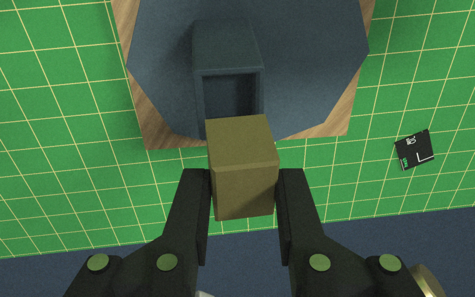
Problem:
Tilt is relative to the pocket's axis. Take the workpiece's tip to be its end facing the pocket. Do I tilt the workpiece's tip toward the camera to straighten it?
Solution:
No.
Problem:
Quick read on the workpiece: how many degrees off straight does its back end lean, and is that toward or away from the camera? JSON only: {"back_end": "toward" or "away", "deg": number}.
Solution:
{"back_end": "away", "deg": 5}
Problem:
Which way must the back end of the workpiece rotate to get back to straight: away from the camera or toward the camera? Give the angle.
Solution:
Toward the camera, 5°
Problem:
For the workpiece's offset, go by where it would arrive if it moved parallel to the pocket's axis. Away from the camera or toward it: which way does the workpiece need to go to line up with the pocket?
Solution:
away
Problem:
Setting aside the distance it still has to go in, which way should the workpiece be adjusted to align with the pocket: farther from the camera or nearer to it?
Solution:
Farther
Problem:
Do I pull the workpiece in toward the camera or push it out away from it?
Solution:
Push it out away from the camera, 1.1 mm.
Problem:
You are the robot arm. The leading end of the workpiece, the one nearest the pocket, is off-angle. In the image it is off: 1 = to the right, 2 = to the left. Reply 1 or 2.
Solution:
2
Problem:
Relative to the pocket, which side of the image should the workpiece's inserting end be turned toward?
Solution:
Right
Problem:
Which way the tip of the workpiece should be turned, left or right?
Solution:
It should be turned to the right.
